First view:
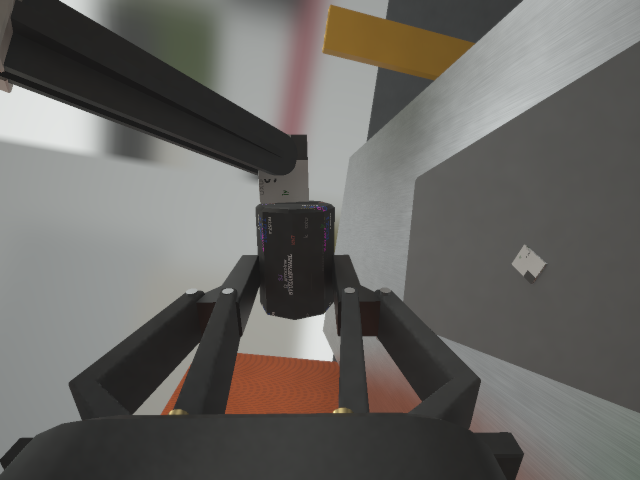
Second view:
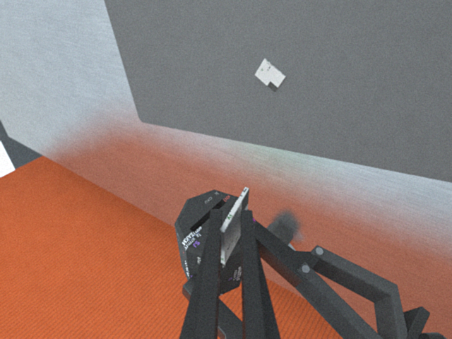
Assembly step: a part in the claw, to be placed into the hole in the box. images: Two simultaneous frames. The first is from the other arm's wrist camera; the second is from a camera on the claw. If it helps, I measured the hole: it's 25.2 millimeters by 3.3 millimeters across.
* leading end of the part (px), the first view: [284, 202]
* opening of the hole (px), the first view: [295, 203]
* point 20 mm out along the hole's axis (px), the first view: [295, 166]
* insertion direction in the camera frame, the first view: [0.00, 0.97, 0.24]
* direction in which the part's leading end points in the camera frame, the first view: [0.03, 0.98, 0.20]
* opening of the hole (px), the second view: [208, 215]
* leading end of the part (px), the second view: [234, 242]
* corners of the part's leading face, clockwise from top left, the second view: [242, 223], [246, 224], [224, 264], [220, 262]
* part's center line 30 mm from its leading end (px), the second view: [235, 210]
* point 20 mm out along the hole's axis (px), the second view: [208, 194]
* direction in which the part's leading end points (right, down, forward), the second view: [0.01, 0.63, 0.78]
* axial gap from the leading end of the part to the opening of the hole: 2.9 mm
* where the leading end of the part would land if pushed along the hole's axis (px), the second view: [233, 245]
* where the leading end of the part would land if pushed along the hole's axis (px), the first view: [285, 208]
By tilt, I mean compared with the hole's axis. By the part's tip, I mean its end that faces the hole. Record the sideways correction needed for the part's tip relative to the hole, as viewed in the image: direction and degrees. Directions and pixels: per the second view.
Left, 3°
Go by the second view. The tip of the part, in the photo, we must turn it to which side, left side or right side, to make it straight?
left
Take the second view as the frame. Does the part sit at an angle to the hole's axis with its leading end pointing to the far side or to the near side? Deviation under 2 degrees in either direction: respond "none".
none
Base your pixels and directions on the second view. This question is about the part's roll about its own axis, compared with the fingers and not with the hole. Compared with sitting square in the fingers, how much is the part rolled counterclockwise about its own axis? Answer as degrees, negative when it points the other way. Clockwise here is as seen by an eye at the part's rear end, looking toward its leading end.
-26
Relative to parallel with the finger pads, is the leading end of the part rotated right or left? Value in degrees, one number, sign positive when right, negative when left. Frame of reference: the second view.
0
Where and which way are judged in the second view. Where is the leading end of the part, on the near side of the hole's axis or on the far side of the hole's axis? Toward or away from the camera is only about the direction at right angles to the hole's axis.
near side
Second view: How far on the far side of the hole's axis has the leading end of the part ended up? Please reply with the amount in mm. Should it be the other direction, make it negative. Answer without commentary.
-16.7
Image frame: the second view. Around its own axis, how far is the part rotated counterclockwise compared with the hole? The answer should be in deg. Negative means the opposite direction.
14
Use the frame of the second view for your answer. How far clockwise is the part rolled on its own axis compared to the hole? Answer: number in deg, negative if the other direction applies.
-14
